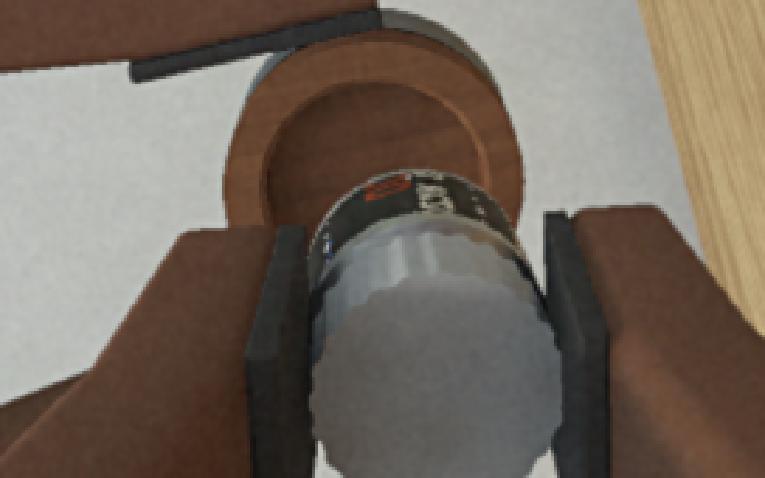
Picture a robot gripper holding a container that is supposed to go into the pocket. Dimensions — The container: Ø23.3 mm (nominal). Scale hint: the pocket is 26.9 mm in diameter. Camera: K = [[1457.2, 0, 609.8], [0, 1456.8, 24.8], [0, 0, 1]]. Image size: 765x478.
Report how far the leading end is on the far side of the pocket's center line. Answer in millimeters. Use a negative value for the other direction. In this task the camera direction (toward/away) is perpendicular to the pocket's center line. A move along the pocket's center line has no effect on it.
2.1

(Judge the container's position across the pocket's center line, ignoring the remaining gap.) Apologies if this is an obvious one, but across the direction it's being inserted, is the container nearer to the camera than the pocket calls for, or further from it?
further

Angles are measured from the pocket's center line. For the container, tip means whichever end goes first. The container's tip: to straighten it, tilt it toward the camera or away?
Toward, by 3.0°.

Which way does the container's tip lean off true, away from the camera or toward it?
Away

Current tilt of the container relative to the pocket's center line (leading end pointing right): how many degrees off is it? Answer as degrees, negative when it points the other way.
-1.8

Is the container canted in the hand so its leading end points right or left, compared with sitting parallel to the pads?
left
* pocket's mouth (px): (376, 188)
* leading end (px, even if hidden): (414, 267)
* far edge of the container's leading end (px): (419, 351)
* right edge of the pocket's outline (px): (483, 180)
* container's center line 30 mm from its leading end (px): (434, 369)
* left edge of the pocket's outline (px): (266, 195)
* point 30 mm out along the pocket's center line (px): (377, 275)
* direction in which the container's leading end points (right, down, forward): [-0.19, -0.14, 0.97]
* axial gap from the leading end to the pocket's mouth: 23.1 mm
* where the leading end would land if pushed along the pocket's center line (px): (409, 201)
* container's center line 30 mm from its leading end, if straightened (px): (425, 386)
